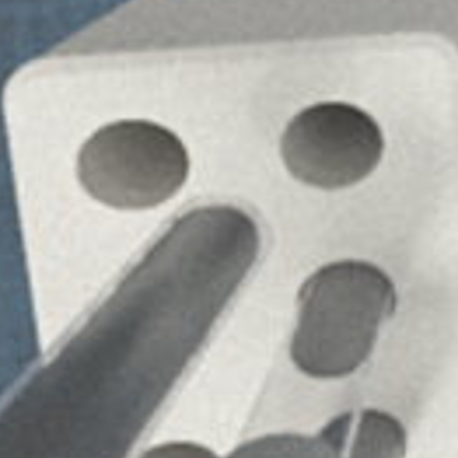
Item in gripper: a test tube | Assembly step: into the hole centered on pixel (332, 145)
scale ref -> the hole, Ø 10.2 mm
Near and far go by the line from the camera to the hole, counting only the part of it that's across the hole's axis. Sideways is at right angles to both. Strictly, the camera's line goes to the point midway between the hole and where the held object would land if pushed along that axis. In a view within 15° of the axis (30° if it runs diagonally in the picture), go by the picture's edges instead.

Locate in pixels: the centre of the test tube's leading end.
[219, 236]
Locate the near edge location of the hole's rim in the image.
[356, 105]
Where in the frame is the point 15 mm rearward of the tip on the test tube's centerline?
[150, 326]
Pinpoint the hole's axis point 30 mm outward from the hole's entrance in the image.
[254, 291]
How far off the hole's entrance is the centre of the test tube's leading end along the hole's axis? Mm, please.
14.9 mm
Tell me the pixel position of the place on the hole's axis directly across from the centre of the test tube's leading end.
[299, 206]
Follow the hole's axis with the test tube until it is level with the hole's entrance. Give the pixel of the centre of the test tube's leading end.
[263, 170]
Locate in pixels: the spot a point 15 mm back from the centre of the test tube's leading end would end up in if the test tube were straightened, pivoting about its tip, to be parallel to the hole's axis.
[158, 327]
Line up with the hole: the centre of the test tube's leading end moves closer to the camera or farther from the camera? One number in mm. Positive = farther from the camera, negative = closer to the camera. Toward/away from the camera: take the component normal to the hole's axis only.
-5.3
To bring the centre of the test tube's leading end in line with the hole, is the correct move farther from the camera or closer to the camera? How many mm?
5.3 mm closer
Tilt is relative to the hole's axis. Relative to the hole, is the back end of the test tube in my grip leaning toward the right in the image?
No
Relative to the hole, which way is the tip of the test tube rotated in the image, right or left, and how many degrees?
Right, 2 degrees
